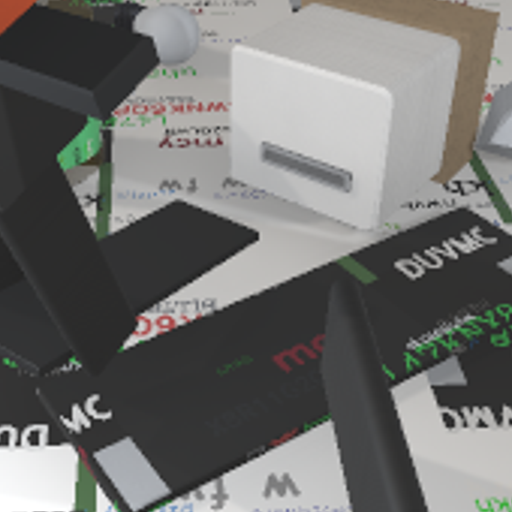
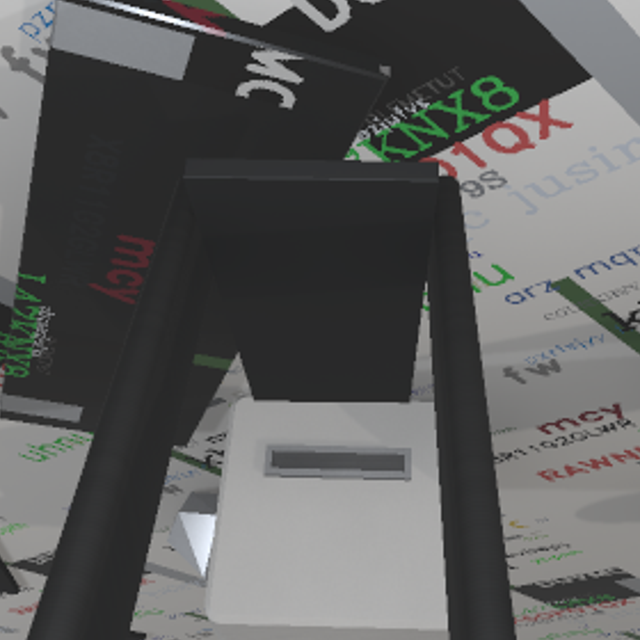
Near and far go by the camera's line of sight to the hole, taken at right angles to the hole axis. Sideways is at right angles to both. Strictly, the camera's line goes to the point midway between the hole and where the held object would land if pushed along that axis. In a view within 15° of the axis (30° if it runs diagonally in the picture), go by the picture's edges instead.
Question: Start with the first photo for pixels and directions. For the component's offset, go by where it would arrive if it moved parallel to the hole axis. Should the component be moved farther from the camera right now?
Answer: Yes
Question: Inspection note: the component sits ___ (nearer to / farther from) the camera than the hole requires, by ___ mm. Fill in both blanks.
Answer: Nearer to, 4 mm
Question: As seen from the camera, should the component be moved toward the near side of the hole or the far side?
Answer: far
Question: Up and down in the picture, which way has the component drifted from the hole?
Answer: Up
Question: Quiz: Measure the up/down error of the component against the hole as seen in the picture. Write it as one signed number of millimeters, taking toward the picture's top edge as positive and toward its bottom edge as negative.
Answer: +4 mm
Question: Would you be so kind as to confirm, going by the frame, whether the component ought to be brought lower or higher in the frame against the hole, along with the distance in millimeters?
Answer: Lower, 4 mm
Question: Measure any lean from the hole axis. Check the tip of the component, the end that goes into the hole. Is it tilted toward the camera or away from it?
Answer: Away from it
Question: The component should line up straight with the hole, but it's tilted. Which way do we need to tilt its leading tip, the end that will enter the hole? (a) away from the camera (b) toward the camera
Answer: b
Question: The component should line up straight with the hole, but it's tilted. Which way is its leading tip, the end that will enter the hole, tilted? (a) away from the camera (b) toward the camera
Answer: a
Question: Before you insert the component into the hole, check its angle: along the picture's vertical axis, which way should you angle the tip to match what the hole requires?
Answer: Up
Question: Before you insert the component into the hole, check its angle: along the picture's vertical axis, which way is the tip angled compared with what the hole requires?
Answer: Down
